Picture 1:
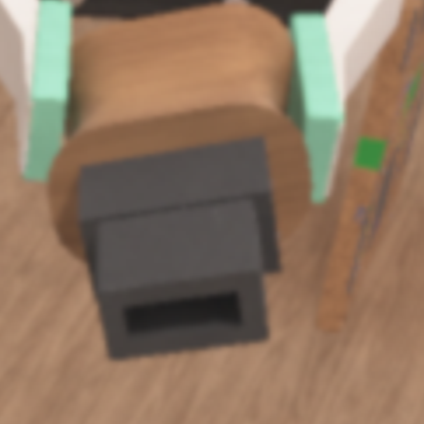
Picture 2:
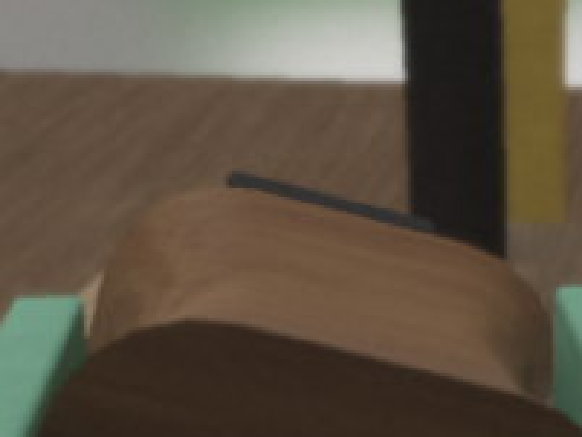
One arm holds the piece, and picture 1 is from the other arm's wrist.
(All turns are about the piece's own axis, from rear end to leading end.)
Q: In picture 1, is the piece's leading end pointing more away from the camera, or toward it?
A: toward
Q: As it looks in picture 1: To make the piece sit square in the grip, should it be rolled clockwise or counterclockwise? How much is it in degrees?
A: clockwise, 16°
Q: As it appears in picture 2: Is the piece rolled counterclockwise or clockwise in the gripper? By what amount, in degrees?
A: clockwise, 16°
